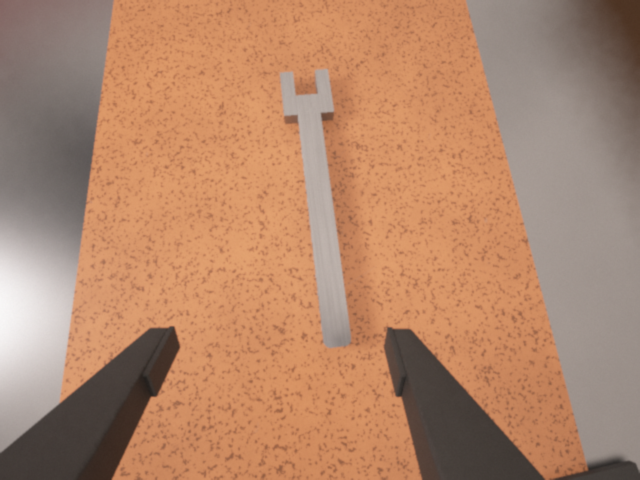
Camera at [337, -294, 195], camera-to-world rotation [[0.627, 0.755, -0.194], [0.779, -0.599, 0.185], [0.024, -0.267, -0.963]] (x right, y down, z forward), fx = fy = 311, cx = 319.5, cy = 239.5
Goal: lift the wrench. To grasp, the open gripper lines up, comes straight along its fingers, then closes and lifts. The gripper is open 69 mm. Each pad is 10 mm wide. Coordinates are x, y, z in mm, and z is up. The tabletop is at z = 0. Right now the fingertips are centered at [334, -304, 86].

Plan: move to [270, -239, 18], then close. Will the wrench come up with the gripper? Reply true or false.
false

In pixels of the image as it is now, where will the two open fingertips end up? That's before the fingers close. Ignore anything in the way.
[259, 180] and [369, 182]

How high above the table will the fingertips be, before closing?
18 mm
